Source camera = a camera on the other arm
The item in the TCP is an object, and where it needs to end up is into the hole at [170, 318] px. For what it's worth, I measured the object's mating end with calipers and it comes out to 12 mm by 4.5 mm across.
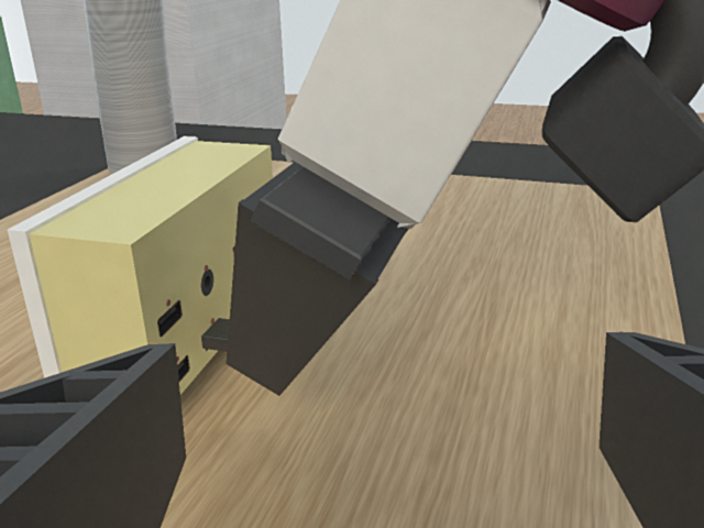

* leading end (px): [210, 332]
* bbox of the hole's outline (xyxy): [158, 301, 181, 335]
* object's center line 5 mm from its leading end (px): [225, 334]
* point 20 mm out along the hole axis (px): [232, 326]
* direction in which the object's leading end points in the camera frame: [-0.96, -0.10, 0.25]
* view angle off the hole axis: 61 degrees
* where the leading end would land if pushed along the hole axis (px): [183, 329]
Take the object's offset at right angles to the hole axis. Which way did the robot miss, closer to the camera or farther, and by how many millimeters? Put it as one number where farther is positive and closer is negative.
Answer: +9.1 mm
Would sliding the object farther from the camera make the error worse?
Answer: Yes
